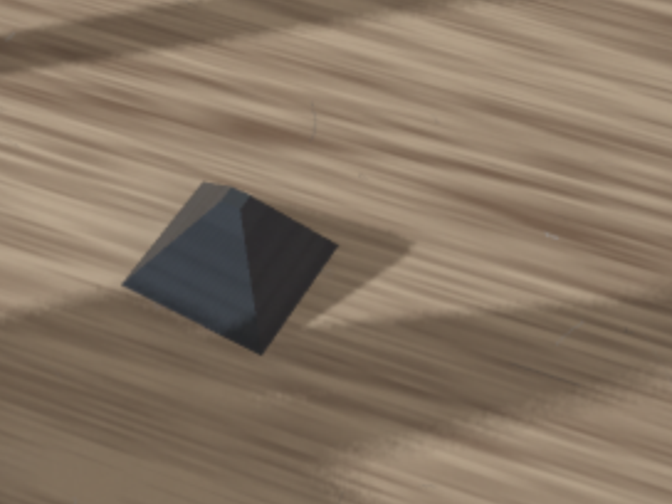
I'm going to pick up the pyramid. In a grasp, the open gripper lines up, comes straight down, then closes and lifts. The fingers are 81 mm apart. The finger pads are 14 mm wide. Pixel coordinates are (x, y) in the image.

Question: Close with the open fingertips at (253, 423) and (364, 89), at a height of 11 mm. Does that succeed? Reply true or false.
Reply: false
